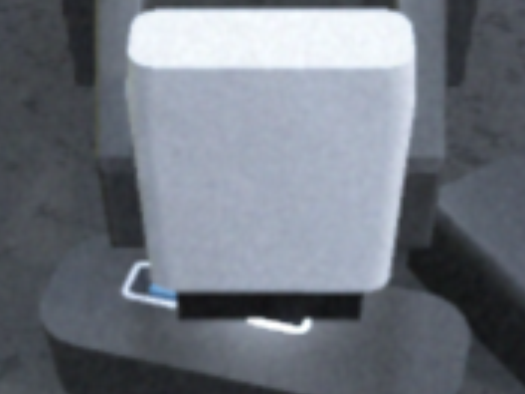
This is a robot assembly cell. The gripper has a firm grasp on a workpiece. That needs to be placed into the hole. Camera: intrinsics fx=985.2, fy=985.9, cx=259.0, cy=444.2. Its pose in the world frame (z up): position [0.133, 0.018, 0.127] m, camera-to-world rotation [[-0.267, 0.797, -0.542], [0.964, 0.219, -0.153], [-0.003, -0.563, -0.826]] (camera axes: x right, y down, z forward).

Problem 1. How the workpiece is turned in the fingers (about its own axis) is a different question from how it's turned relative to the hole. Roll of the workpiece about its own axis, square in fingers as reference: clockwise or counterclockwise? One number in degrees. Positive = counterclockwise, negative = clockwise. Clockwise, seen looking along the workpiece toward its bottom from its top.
0
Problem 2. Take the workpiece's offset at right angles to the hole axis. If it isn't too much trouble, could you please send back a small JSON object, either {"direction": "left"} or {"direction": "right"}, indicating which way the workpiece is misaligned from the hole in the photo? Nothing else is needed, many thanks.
{"direction": "right"}
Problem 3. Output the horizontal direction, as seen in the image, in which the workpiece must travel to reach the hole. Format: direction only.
left
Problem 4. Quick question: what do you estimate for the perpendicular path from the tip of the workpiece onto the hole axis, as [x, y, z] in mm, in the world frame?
[-0.4, -8.1, 0.0]
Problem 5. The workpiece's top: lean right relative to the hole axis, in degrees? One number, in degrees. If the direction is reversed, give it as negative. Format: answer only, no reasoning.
0
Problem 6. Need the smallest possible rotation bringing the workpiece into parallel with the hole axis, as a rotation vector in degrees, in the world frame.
[0, 0, 0]
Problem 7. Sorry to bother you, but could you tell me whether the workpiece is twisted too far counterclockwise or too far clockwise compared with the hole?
Counterclockwise
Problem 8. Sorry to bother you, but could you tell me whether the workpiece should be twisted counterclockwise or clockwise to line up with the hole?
Clockwise
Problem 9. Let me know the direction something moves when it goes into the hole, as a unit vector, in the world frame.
[0.00, 0.00, -1.00]
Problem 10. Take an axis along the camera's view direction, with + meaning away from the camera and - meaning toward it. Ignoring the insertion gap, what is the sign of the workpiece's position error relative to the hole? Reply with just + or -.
-
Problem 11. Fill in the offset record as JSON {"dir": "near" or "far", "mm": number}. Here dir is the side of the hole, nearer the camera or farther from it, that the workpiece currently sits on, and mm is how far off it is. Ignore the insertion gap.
{"dir": "near", "mm": 3}
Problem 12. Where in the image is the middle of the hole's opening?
[219, 296]
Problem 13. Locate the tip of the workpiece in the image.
[269, 307]
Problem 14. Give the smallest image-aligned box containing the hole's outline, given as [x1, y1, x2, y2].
[126, 264, 312, 329]
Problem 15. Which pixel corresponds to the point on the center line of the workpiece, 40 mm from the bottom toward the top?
[271, 79]
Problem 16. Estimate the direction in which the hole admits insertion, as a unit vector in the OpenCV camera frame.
[0.00, 0.56, 0.83]
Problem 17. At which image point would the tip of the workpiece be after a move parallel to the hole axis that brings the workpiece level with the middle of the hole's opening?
[269, 308]
